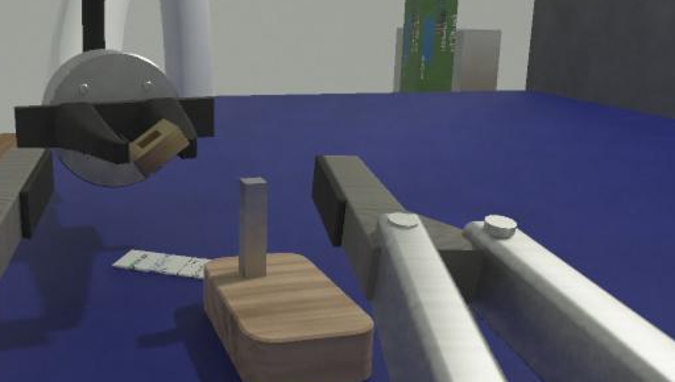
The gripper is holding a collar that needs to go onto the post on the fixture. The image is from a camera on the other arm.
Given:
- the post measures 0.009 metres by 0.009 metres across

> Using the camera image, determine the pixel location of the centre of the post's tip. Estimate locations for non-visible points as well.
(253, 180)
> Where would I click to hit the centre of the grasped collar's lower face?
(161, 155)
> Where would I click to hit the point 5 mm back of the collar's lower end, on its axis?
(154, 146)
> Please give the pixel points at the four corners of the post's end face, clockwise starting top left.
(239, 178), (260, 177), (267, 182), (245, 184)
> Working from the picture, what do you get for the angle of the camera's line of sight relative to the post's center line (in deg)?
76°
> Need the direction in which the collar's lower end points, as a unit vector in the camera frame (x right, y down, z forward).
[0.55, 0.76, 0.34]
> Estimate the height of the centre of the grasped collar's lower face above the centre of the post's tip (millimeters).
8.4 mm
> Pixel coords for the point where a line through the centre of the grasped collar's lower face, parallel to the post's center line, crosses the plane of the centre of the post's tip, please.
(161, 174)
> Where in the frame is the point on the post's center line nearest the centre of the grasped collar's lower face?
(253, 160)
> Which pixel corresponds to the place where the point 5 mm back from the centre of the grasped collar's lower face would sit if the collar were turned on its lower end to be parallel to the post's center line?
(160, 143)
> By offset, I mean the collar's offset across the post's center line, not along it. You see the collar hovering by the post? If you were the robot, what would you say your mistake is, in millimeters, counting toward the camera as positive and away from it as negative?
-10.3 mm
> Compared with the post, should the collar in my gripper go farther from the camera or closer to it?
It should go closer to the camera.
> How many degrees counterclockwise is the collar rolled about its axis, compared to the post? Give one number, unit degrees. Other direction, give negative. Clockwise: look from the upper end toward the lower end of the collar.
6
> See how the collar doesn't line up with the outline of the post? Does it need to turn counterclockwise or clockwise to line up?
clockwise
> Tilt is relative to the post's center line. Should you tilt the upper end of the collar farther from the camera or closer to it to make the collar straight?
farther
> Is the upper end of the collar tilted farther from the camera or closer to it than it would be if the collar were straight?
closer
